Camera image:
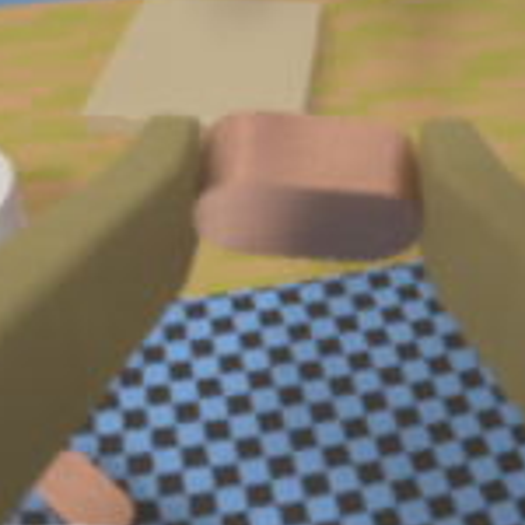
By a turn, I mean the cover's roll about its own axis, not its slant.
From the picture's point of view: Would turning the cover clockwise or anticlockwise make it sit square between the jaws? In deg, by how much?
Anticlockwise, 7°

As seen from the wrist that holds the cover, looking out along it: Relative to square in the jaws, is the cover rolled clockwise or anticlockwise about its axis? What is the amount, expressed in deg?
Clockwise, 7°

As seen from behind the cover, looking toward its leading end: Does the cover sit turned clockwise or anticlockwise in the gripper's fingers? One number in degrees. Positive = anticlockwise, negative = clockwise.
-7

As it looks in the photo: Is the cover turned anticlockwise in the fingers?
No
